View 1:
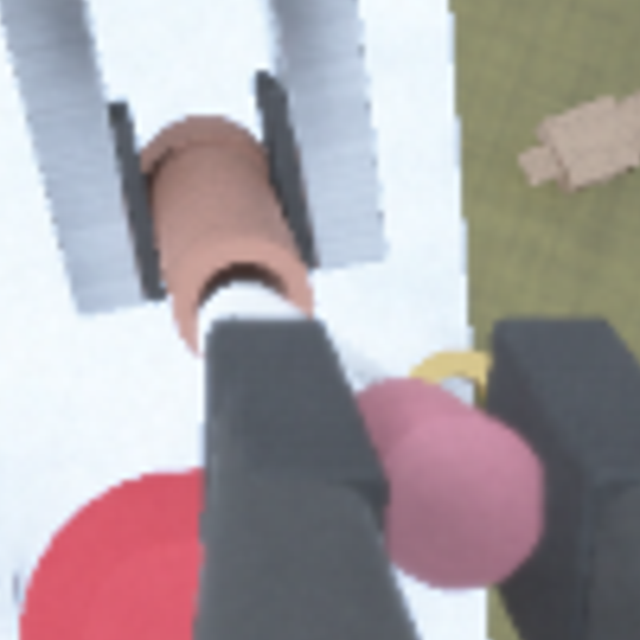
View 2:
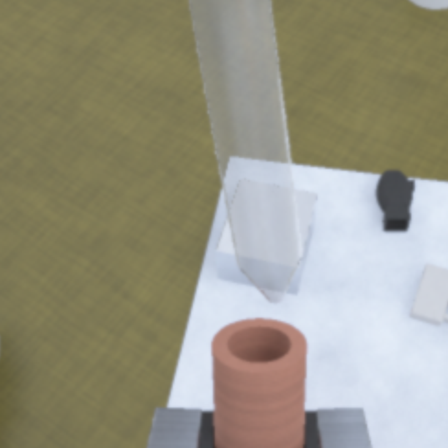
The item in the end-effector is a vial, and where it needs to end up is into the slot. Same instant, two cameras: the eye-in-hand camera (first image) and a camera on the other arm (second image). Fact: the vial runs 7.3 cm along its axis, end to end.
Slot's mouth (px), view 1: (243, 306)
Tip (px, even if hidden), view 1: (227, 317)
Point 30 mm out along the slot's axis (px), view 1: (283, 428)
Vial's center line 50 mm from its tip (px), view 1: (360, 424)
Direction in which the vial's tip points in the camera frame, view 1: [-0.08, -0.06, 0.99]
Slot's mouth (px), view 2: (259, 344)
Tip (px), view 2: (275, 298)
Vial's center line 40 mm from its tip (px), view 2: (238, 55)
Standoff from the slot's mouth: 11.1 mm
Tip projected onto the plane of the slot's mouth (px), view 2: (274, 358)
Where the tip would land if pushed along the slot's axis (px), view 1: (215, 278)
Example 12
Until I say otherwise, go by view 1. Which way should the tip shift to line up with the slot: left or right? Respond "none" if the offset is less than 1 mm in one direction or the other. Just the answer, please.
Right
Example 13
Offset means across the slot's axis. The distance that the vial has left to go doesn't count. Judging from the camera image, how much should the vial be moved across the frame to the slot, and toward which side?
2.0 mm toward the right
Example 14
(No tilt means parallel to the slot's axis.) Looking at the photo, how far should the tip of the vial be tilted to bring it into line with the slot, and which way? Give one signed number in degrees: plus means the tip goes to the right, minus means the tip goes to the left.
8°
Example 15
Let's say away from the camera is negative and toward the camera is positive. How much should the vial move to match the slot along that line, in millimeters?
-4.0 mm
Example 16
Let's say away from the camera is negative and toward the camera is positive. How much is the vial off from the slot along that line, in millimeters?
+4.0 mm
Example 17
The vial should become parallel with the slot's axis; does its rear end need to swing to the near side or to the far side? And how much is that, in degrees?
Far side, 11 degrees
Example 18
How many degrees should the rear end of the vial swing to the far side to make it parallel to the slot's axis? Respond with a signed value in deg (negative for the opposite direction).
11
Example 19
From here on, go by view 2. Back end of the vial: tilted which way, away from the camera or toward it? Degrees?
Toward the camera, 12°
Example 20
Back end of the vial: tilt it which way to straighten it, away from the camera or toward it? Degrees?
Away from the camera, 12°
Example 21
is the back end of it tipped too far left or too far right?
left
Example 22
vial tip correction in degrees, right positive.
-7
